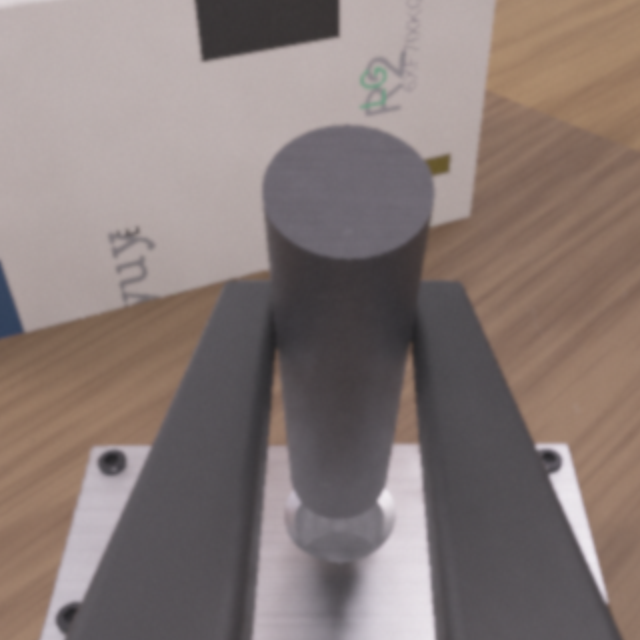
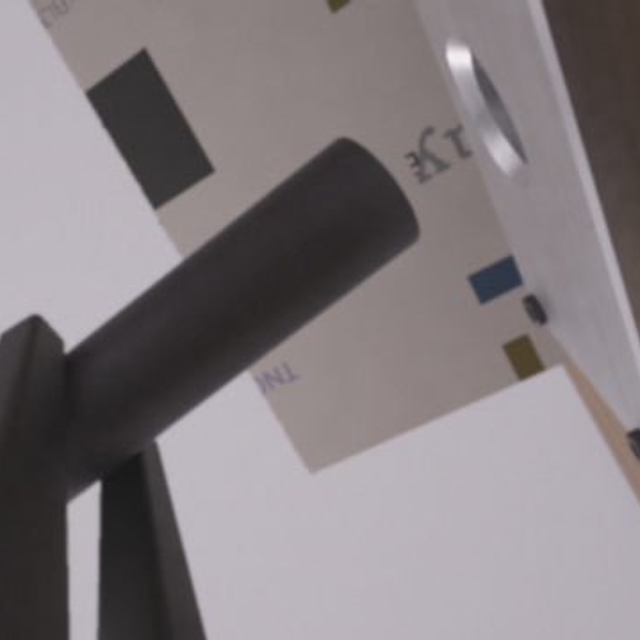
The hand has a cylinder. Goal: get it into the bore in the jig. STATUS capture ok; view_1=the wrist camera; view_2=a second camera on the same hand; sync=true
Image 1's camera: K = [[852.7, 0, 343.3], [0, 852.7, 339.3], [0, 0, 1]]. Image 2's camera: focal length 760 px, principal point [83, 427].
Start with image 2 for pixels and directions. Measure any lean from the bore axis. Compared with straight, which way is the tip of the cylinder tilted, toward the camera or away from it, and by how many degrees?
Away from the camera, 15°
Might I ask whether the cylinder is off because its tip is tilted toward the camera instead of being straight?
No
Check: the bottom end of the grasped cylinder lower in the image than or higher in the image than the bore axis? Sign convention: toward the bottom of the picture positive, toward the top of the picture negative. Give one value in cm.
+0.13
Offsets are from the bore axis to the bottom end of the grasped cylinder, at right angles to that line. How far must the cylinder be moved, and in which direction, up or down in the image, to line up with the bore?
1.3 mm up
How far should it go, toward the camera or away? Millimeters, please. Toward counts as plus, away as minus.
-1.9 mm
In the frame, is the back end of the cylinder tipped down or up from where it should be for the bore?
down
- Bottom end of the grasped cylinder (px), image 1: [338, 472]
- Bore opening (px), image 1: [339, 514]
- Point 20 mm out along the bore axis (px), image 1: [339, 446]
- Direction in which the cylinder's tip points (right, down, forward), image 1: [-0.02, 0.51, 0.86]
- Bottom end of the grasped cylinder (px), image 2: [375, 191]
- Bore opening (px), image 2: [487, 114]
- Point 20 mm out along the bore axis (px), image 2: [339, 201]
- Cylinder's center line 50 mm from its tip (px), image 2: [81, 418]
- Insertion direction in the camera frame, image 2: [0.81, -0.43, -0.40]
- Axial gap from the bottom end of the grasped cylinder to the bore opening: 1.56 cm
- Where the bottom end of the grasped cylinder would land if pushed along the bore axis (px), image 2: [494, 122]
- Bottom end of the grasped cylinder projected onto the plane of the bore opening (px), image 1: [339, 523]
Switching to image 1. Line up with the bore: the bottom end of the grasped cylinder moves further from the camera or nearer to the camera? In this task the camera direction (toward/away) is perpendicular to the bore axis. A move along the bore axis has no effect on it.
Further
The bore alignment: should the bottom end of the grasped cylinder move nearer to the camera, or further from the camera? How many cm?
Further, 0.23 cm
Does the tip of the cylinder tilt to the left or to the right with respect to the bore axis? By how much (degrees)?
Left, 1°
